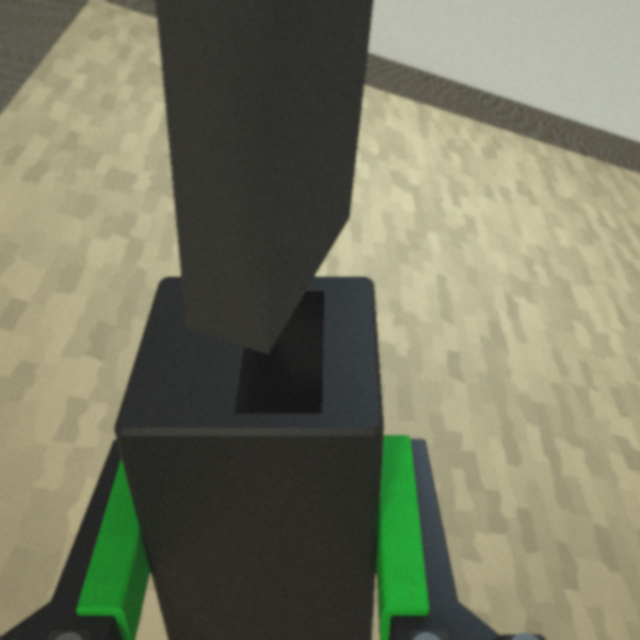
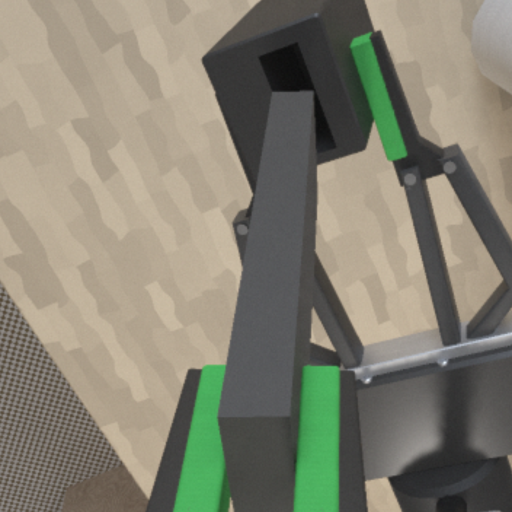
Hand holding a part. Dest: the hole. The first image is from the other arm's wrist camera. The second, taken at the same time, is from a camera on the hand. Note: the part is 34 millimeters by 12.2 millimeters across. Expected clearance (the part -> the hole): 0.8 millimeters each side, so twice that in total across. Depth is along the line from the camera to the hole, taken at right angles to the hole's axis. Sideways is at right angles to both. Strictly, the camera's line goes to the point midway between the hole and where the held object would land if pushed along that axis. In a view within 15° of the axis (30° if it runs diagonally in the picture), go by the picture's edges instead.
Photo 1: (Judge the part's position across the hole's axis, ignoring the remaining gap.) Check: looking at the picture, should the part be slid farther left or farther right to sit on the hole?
Farther right
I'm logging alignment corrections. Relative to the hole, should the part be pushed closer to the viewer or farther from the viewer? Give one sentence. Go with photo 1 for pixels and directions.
It should be pushed farther from the viewer.
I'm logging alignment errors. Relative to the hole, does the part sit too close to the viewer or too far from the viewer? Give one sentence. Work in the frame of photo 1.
It sits too close to the viewer.
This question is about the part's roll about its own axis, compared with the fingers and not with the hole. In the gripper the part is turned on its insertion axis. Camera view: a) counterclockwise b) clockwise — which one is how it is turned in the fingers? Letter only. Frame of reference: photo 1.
a
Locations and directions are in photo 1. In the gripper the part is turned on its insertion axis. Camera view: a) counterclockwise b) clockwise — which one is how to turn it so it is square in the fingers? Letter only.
b
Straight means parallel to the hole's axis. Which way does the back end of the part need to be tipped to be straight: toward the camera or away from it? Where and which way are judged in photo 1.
The back end needs to be tipped away from the camera.
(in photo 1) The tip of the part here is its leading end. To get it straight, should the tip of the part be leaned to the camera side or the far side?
Lean it 8° to the camera side.
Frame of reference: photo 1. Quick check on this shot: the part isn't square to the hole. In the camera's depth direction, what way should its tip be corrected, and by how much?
Toward the camera, 8°
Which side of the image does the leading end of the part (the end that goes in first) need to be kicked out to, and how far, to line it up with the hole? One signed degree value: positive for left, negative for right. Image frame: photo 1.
-4°
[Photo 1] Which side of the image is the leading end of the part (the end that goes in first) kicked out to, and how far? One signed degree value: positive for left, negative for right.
4°
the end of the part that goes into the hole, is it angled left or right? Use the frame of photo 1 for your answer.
left
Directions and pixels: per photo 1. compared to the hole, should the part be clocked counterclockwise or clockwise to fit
counterclockwise
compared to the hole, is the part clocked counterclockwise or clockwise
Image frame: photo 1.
clockwise
